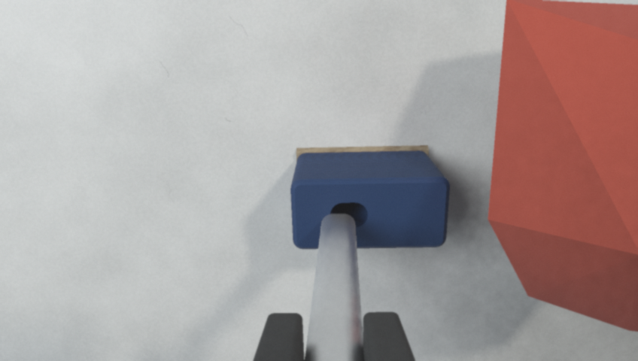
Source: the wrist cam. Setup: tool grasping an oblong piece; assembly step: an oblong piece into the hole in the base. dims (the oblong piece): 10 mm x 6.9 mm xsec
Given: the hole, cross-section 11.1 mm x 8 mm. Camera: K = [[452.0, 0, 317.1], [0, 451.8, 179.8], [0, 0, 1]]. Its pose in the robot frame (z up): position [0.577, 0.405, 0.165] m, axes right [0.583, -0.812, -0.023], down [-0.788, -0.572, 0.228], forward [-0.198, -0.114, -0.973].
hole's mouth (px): [348, 215]
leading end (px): [338, 224]
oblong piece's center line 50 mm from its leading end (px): [335, 323]
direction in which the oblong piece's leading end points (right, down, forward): [0.05, -0.28, 0.96]

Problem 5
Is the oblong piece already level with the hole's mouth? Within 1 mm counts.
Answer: yes
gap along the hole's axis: 0.4 mm
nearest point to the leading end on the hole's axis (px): [348, 215]
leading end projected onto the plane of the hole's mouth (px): [338, 224]

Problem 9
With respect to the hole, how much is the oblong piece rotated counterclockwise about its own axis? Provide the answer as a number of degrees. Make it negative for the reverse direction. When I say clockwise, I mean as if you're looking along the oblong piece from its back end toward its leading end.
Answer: 0.0

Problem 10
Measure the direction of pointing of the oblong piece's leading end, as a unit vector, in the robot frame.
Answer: [0.06, 0.00, -1.00]

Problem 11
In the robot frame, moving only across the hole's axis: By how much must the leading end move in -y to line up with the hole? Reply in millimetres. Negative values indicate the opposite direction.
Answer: +0.8

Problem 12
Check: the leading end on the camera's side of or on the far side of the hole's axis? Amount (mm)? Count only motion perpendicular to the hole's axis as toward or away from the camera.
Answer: far side, 2.6 mm

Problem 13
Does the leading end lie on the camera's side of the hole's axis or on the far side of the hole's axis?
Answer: far side

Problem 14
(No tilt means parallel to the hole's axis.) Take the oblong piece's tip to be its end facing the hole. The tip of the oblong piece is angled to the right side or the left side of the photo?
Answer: It is angled to the right side.

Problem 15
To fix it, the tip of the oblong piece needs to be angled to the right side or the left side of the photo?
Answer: It needs to be angled to the left side.

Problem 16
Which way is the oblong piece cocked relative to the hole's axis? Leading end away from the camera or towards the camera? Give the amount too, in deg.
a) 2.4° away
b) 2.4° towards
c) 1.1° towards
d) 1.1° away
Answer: a

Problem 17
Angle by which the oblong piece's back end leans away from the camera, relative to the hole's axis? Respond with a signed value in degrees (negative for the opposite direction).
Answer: -2.4

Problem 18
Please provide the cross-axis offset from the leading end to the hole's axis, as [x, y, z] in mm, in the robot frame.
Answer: [4.1, -0.8, 0.3]

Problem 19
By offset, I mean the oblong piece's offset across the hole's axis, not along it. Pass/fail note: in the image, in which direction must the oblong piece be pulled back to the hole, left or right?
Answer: Right

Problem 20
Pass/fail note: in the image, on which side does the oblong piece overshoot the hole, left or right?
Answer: Left
